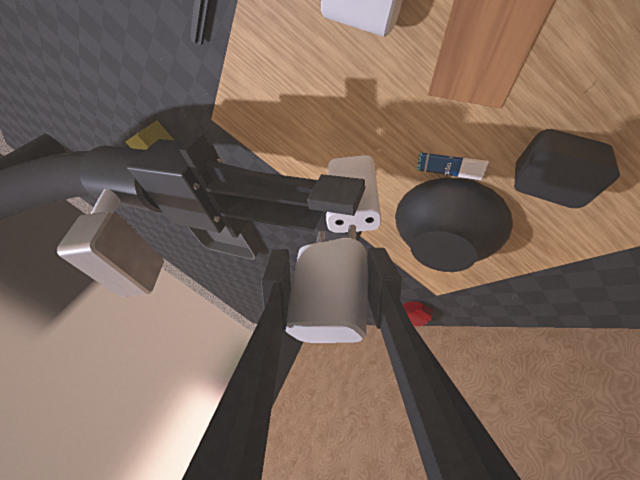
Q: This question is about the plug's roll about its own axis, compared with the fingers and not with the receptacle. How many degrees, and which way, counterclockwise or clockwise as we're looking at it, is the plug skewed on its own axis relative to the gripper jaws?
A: 27.8 degrees counterclockwise

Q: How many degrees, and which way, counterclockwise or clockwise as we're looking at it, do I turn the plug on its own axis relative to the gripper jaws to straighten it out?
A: 27.8 degrees clockwise

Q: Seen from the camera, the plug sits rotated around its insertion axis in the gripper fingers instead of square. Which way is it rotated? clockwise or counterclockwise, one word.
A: counterclockwise

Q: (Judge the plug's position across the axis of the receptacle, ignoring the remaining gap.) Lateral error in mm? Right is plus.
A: -11 mm

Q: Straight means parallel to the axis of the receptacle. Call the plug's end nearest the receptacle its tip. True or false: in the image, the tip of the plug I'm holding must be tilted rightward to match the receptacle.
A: False

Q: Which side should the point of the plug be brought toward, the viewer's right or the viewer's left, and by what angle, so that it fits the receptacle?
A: The viewer's left, 5.5°

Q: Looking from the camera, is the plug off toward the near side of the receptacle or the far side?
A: Near side

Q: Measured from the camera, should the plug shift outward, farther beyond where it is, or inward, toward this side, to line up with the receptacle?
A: Outward

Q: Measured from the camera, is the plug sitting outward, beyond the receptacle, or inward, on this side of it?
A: Inward

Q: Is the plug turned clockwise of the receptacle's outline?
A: No.

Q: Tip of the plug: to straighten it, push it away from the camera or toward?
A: Away

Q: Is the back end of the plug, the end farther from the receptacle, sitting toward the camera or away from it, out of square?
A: Away from it
